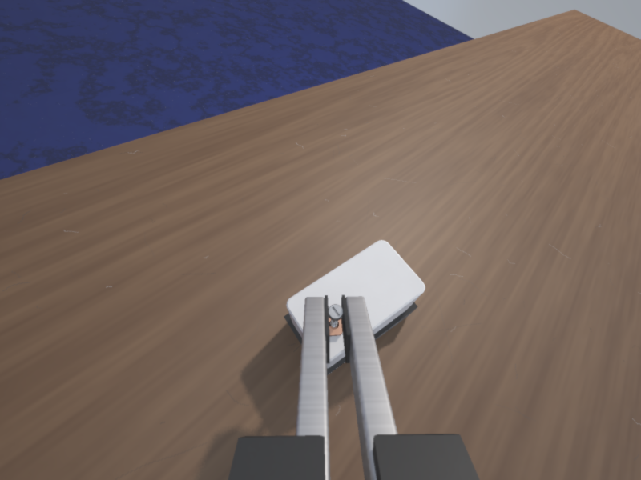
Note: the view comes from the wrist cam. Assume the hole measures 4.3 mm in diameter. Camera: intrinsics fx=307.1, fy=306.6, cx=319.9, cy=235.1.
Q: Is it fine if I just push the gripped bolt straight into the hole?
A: Yes. It's lined up and straight, so push it straight in.
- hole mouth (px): (334, 324)
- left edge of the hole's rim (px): (329, 324)
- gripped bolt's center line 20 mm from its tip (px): (335, 312)
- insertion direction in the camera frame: [0.00, 0.47, 0.88]
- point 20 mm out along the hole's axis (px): (335, 312)
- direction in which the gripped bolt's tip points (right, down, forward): [0.01, 0.47, 0.88]

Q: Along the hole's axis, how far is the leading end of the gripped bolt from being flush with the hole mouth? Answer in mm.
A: Hard to tell from nearly end-on: roughly 0 to 5 mm. A look from the side would help.
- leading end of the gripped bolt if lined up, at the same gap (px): (334, 324)
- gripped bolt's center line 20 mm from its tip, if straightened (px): (335, 312)
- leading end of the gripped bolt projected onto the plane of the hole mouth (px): (333, 324)
